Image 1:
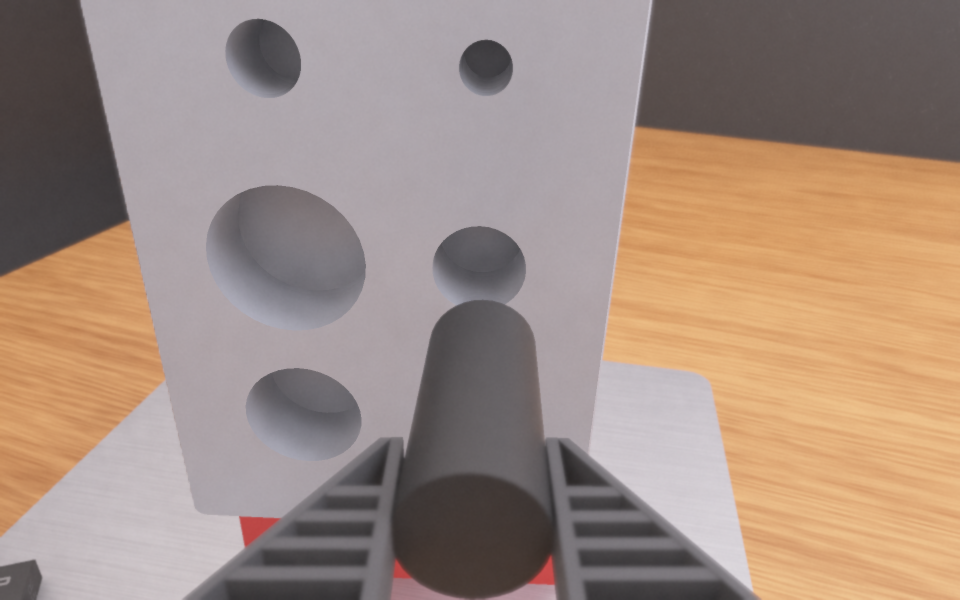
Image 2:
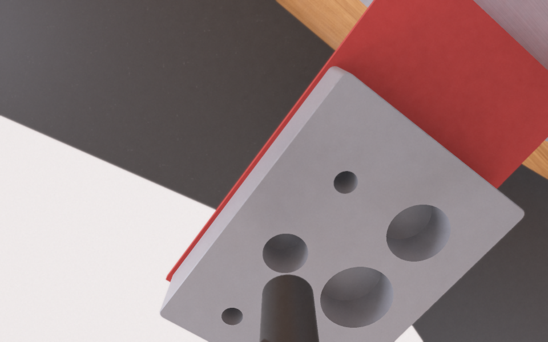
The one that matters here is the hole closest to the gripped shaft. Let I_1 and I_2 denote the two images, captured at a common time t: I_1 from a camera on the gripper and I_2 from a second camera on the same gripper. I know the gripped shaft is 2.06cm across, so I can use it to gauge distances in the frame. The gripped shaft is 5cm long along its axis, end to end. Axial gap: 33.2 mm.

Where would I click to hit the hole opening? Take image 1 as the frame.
[479, 269]

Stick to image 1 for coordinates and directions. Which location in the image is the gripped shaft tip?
[482, 348]

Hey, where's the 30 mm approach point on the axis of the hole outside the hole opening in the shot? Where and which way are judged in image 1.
[474, 335]

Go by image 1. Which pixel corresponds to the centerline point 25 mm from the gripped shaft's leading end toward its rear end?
[478, 422]

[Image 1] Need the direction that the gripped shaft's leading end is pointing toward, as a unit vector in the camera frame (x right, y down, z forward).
[0.02, -0.41, 0.91]

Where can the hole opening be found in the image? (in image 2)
[285, 253]

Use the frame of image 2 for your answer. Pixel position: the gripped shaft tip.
[287, 295]

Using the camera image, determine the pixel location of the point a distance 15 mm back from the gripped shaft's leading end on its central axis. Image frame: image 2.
[288, 323]

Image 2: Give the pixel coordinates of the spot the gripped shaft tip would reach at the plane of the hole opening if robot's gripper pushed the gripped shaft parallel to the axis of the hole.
[283, 250]

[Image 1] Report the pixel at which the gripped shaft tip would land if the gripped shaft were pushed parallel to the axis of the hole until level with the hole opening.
[486, 273]

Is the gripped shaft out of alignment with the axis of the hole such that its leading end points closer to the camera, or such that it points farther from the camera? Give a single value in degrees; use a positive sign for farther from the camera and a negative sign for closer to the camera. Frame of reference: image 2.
-3

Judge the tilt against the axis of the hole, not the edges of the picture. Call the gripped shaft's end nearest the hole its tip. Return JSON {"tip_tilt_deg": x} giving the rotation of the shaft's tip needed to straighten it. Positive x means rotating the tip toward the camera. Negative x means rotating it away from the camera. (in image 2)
{"tip_tilt_deg": -3}

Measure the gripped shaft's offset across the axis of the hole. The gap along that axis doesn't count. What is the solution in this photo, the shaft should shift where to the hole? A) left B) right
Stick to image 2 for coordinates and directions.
B

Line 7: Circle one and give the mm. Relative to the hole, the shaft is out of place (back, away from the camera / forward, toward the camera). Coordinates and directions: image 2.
Forward, toward the camera, 1.8 mm

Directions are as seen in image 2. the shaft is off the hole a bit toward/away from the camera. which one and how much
toward, 1.8 mm
